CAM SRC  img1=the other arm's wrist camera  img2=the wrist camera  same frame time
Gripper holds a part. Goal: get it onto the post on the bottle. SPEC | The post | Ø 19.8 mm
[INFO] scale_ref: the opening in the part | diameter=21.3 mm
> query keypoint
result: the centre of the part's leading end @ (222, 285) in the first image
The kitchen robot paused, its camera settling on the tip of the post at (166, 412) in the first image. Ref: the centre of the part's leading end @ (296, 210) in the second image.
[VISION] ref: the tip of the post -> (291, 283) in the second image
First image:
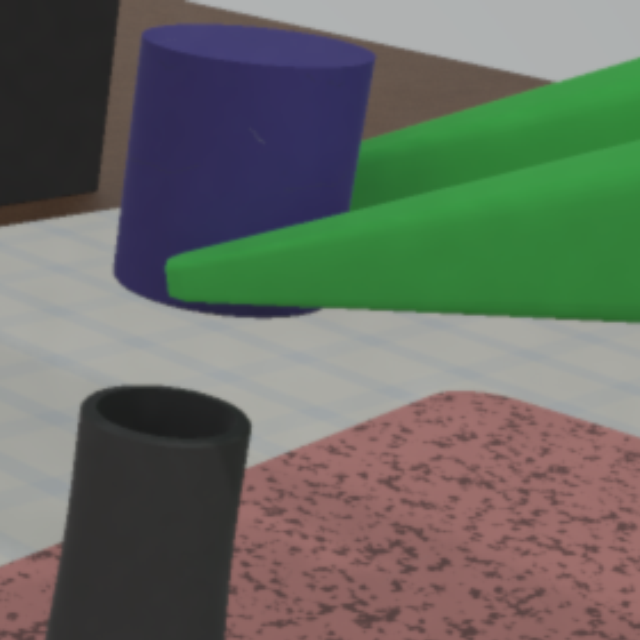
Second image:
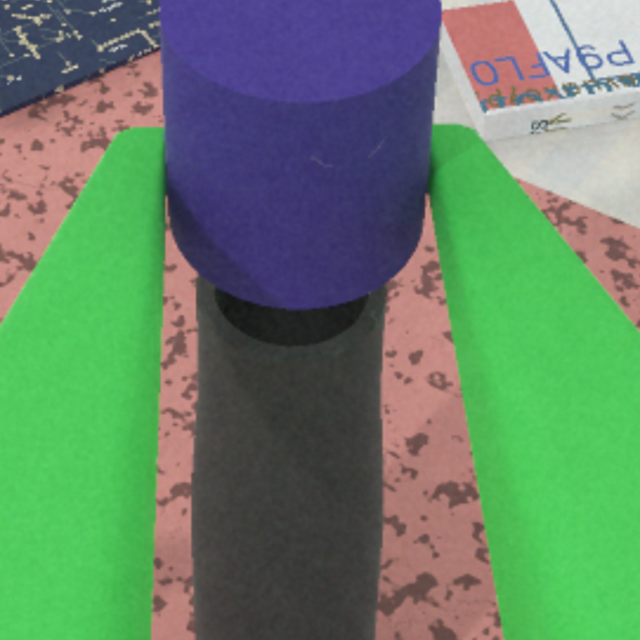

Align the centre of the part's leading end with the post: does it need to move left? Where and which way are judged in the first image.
Yes
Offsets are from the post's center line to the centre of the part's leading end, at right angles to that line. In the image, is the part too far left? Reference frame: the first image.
No
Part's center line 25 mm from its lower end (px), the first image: (255, 58)
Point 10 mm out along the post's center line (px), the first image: (177, 329)
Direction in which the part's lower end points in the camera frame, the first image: [-0.07, 0.91, 0.41]
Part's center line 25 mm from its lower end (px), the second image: (299, 16)
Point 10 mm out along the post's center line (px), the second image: (292, 218)
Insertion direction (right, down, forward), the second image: [0.01, 0.78, 0.62]
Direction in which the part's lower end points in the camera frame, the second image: [0.01, 0.78, 0.62]
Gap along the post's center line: 15.8 mm
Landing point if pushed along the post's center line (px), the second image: (294, 315)
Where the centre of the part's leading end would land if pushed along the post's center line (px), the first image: (203, 417)
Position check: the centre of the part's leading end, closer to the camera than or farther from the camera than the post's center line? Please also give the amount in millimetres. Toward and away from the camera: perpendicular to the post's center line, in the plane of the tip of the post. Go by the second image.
Closer, 4.2 mm
